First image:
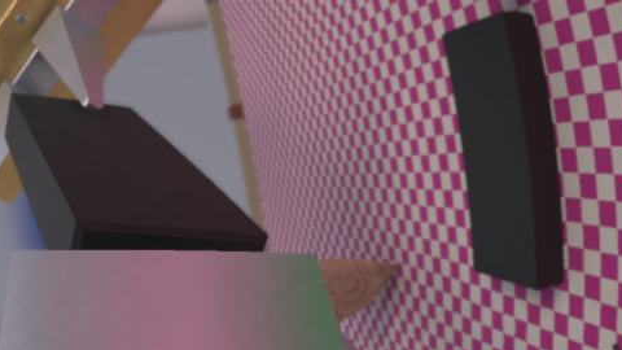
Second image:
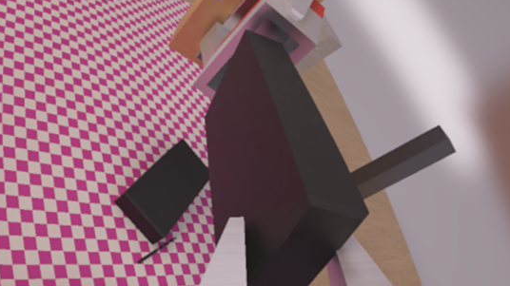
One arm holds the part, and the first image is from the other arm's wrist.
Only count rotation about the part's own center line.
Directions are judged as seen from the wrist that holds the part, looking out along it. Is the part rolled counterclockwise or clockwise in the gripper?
Clockwise
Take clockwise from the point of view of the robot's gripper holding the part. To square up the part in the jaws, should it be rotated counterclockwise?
Yes
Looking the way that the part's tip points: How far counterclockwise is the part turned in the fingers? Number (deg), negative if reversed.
-24
